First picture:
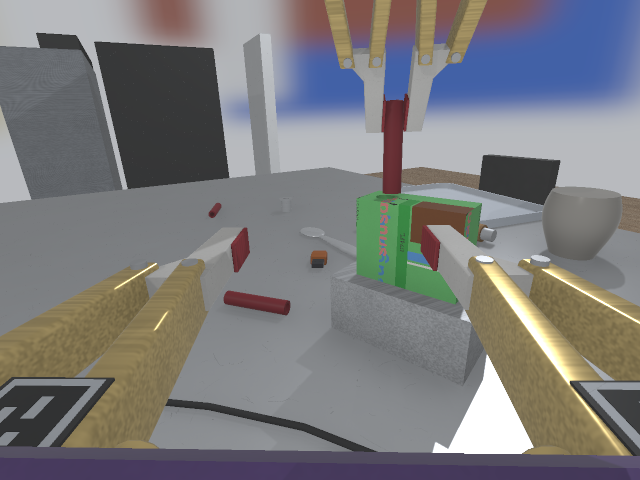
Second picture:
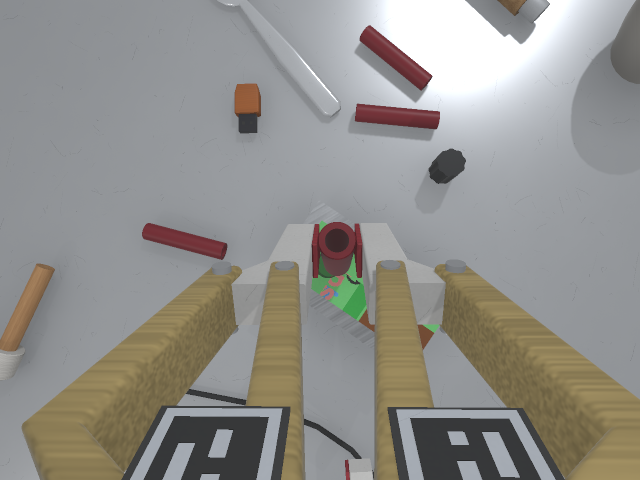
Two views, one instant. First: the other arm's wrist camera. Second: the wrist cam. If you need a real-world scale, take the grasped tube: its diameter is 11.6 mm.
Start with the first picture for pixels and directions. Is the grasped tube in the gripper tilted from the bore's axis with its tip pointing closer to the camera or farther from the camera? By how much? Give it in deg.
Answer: closer, 6°
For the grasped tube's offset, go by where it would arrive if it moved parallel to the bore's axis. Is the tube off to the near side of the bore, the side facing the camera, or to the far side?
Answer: far
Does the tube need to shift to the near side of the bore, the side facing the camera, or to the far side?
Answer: near
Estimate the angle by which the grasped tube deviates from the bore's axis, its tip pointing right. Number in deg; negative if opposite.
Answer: 1
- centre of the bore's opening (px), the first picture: (385, 196)
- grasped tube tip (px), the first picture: (391, 193)
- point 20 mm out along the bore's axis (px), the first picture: (386, 164)
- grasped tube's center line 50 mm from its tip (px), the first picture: (393, 109)
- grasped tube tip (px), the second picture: (337, 262)
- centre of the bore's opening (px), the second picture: (328, 264)
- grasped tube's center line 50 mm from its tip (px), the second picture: (337, 243)
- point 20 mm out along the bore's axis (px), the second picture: (327, 264)
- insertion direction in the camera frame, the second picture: [0.04, 0.06, 1.00]
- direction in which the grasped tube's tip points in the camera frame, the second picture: [0.04, 0.18, 0.98]
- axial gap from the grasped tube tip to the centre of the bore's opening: 2 mm
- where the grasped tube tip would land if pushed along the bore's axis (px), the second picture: (337, 262)
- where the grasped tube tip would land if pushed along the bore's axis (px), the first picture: (391, 196)
